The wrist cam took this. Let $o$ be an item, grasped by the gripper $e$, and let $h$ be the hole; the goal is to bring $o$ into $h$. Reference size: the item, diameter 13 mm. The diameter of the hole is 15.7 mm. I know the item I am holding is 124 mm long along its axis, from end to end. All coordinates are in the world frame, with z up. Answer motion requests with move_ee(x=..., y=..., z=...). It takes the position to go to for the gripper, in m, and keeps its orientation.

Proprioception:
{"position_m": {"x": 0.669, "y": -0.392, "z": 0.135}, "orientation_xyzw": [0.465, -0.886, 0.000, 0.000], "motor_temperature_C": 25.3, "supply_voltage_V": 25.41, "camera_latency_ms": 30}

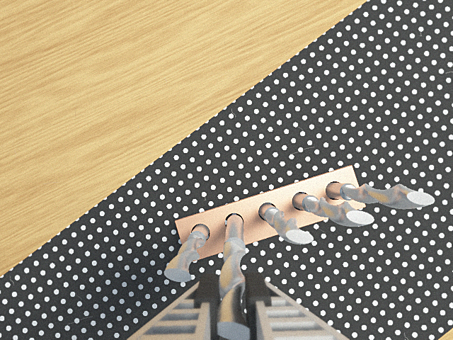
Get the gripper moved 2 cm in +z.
move_ee(x=0.669, y=-0.392, z=0.155)
